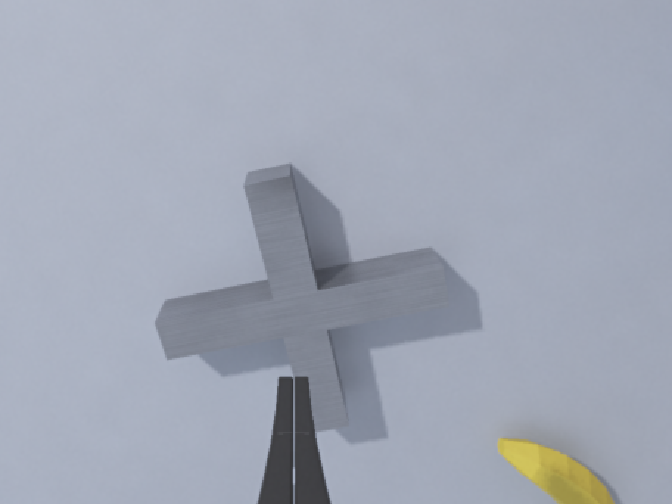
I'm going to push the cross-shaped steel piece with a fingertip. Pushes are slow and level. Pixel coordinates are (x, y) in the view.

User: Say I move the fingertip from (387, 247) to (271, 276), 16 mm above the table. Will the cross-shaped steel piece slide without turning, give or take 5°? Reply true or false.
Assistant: false
